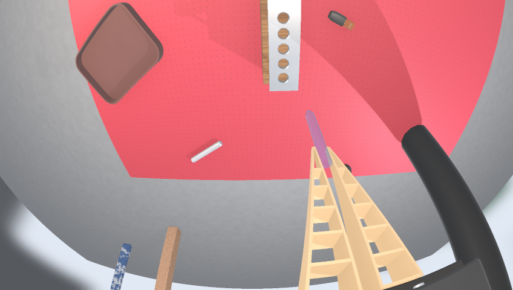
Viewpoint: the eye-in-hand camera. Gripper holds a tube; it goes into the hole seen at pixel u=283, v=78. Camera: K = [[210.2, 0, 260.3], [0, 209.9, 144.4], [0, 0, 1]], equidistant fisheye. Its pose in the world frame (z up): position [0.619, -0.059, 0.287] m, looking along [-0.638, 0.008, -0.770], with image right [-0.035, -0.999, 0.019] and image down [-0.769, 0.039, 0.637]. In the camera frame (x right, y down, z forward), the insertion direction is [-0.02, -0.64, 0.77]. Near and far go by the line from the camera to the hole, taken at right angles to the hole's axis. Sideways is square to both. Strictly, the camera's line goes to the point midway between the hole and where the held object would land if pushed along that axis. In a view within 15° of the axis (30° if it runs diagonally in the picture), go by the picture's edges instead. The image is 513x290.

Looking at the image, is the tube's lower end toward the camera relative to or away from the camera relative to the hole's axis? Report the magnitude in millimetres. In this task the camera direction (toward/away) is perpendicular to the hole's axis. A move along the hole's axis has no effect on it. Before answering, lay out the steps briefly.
Tip at [308, 111], hole at [283, 78]
Gap along the axis ≈ 30.4 mm
Pushed straight in, it lands at [302, 96]
Its miss has a component of 24.0 px away from the camera
Scale that way ≈ 0.86 px/mm
Offset = 24.0 / 0.86 = 27.9 mm
So: 27.9 mm away
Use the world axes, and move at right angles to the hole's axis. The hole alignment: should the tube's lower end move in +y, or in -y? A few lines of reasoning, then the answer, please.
Move right ≈ -11.9 mm, along [0.36, -0.93, 0.00]
Move away from the camera ≈ -27.9 mm, along [-0.93, -0.36, 0.00]
y: -11.9 × -0.93 + -27.9 × -0.36 = 21.1 mm
So: +y
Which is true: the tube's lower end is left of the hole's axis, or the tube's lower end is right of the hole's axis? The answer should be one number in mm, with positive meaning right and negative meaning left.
+11.9
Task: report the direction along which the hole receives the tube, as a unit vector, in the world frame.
[0.00, 0.00, -1.00]
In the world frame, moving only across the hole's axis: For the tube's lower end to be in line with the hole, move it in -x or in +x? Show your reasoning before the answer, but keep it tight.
Move right ≈ -11.9 mm, along [0.36, -0.93, 0.00]
Move away from the camera ≈ -27.9 mm, along [-0.93, -0.36, 0.00]
x: -11.9 × 0.36 + -27.9 × -0.93 = 21.7 mm
So: +x
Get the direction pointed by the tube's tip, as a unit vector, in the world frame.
[-0.02, -0.03, -1.00]
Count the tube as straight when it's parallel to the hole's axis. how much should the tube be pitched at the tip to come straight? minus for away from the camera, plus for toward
+2°
